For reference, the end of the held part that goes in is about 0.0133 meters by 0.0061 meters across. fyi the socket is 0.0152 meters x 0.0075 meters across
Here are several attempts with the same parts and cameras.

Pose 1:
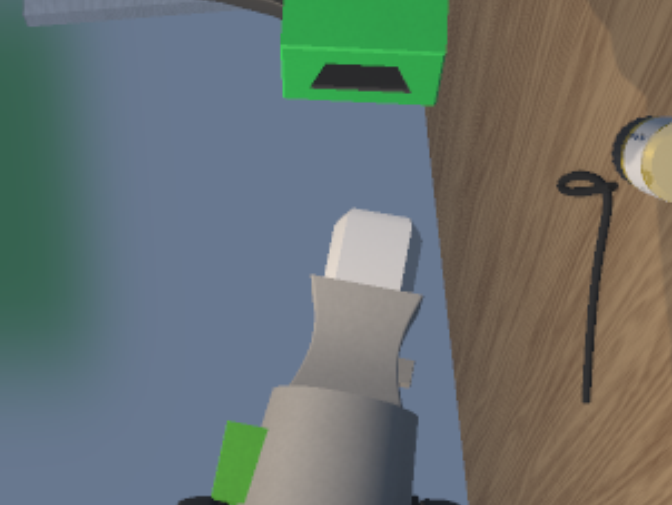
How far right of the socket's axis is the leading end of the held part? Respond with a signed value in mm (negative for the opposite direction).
4.2
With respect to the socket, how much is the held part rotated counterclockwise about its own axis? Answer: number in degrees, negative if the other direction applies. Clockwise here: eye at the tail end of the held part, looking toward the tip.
0
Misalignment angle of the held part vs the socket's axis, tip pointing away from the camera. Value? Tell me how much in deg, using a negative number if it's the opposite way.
-4
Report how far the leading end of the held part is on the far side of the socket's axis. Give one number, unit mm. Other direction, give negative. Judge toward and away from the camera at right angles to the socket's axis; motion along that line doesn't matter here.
-2.5
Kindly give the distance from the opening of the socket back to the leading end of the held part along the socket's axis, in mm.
24.4 mm

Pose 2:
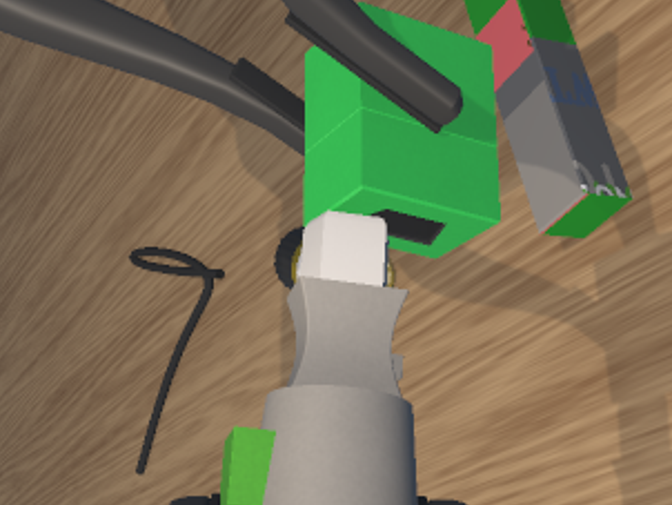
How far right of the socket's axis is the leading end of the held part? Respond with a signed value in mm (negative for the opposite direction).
-7.6
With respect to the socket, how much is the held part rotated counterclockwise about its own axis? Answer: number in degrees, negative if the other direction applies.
19
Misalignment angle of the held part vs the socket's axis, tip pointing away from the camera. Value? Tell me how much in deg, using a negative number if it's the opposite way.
-2
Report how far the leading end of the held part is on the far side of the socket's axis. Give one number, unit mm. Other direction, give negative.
-3.7
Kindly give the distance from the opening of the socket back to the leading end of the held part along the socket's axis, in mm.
0.6 mm

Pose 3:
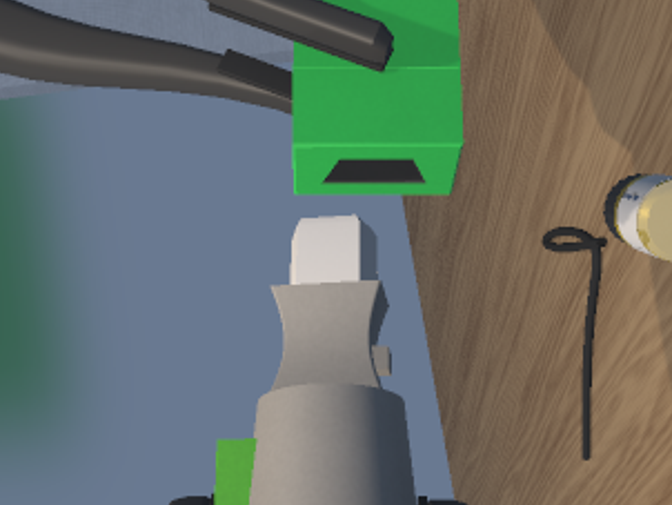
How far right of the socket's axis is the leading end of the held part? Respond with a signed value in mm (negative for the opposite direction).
-6.7
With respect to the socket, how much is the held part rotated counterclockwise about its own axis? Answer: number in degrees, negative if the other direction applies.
9
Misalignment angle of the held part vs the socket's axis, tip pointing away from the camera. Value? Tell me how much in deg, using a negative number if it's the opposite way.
0
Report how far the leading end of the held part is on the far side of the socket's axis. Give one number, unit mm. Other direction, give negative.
2.6
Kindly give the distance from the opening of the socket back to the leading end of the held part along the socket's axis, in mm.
7.4 mm

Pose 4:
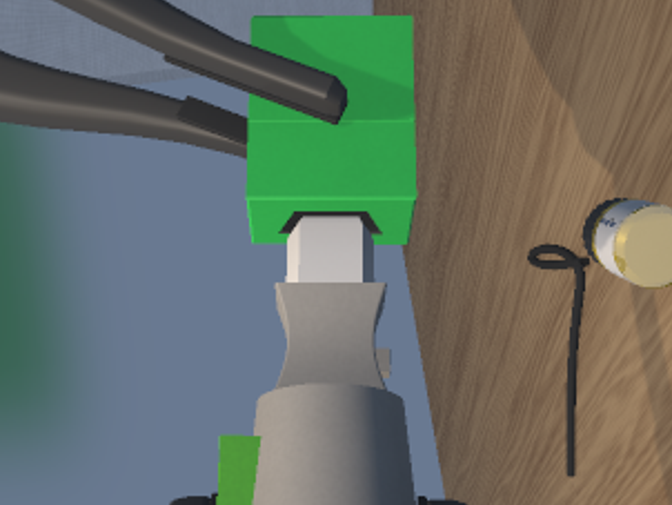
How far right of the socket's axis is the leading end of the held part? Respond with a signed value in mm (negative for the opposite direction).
0.0
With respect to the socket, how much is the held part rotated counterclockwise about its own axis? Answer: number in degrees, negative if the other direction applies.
0
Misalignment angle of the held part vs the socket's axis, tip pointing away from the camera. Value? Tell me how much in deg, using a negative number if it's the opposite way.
0
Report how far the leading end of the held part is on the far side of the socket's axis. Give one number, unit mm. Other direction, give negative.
0.0
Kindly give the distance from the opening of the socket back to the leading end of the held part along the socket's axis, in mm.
0.2 mm

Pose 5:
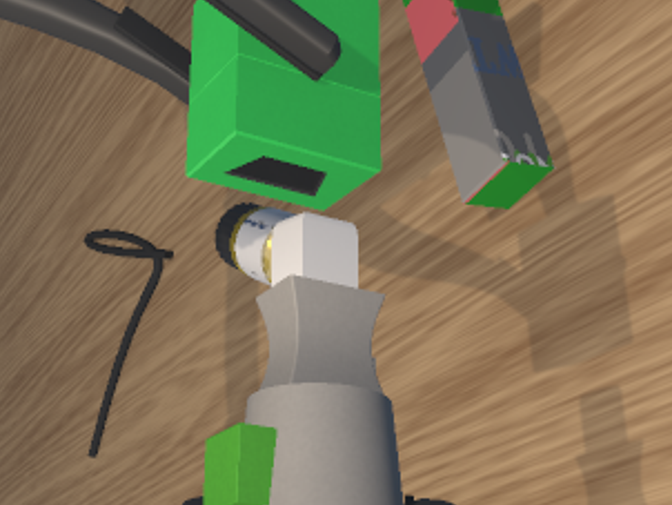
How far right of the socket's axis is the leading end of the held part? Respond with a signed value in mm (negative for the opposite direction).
5.8
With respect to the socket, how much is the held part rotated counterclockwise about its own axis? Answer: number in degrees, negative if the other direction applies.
1
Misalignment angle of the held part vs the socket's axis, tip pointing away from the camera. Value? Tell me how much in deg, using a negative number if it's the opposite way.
0
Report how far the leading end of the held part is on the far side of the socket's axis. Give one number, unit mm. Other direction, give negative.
2.0
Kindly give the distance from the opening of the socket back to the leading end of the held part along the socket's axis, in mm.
7.2 mm

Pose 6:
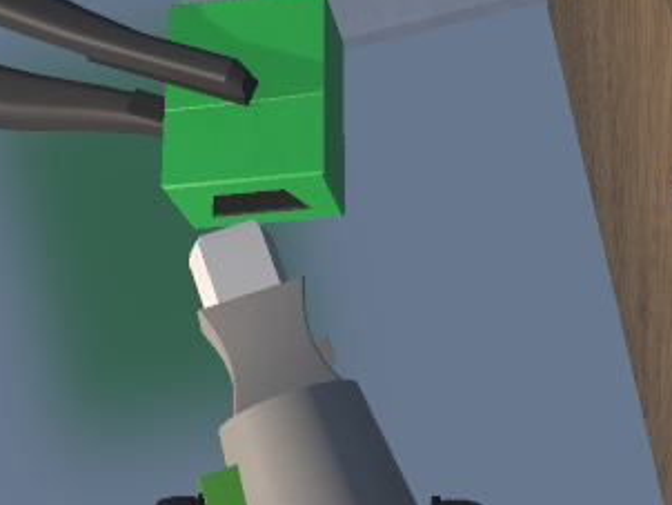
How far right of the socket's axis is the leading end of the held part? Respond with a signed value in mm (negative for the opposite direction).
-4.2
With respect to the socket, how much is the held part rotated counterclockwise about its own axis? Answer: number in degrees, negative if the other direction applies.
-13
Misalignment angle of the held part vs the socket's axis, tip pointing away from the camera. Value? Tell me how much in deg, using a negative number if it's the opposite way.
0
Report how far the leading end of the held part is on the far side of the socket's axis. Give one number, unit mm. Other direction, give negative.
-2.5
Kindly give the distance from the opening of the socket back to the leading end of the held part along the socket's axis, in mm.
6.2 mm
